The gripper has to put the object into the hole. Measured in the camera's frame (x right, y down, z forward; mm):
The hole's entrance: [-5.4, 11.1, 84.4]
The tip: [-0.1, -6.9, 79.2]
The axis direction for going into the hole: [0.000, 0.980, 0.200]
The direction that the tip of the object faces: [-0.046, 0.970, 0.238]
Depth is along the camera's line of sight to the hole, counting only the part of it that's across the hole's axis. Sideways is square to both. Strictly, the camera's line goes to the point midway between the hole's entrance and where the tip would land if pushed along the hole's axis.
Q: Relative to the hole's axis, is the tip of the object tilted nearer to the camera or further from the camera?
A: Further
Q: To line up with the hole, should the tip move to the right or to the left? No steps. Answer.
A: Left
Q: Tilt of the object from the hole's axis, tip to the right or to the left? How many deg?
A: 2.6° left
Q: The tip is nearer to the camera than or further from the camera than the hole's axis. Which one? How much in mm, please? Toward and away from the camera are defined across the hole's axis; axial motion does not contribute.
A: 1.7 mm nearer
